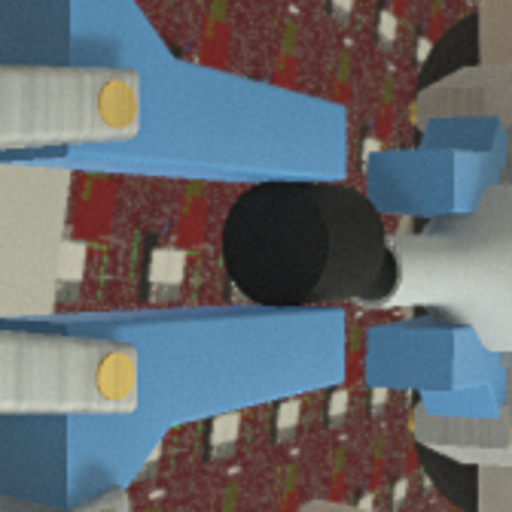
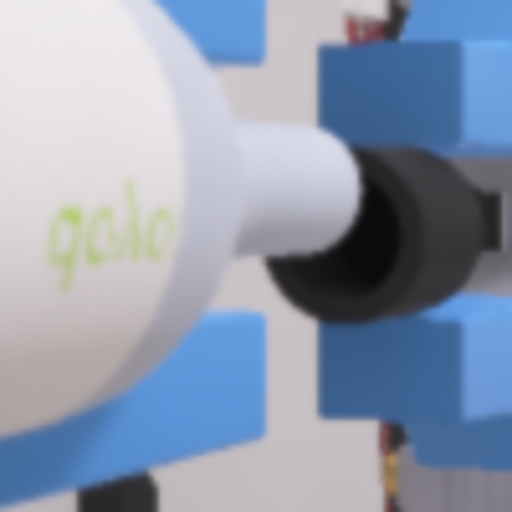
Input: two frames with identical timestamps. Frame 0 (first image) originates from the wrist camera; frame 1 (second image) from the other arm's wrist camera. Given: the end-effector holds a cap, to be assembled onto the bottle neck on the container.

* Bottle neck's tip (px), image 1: (370, 271)
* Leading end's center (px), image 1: (334, 242)
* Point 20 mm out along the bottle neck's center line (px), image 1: (292, 273)
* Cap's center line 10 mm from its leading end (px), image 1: (294, 243)
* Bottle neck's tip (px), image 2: (300, 189)
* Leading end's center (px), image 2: (340, 235)
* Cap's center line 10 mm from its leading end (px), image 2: (383, 231)
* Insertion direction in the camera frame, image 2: [-0.45, 0.00, -0.89]
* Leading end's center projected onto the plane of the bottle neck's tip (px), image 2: (297, 237)
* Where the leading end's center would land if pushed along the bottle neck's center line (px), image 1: (368, 243)
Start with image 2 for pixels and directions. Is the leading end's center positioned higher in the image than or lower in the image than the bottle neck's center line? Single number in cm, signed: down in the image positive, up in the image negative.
0.39
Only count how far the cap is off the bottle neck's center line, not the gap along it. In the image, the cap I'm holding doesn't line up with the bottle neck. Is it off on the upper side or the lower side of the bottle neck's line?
lower
